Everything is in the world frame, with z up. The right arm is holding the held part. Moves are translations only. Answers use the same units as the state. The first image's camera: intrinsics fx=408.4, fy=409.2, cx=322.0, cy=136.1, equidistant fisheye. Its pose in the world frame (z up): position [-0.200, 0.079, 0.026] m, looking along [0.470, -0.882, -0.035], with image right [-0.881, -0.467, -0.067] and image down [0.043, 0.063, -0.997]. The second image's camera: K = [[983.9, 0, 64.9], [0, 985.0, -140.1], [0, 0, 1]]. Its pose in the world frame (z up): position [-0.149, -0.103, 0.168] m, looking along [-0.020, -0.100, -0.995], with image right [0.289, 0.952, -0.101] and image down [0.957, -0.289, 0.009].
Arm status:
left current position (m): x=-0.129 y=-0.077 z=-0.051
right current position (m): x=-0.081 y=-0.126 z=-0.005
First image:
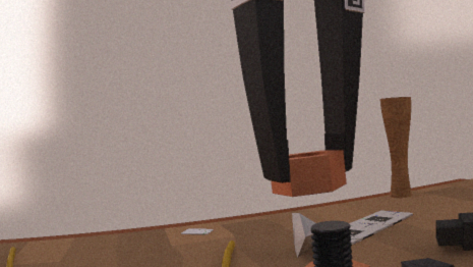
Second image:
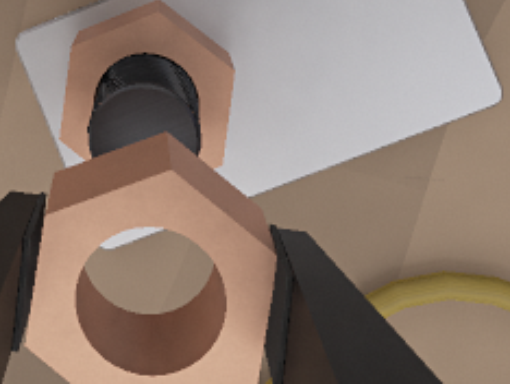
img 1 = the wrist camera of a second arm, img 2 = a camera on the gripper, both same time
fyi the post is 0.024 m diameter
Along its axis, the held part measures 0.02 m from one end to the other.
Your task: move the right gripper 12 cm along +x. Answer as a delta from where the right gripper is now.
x=0.120 y=0.000 z=0.000
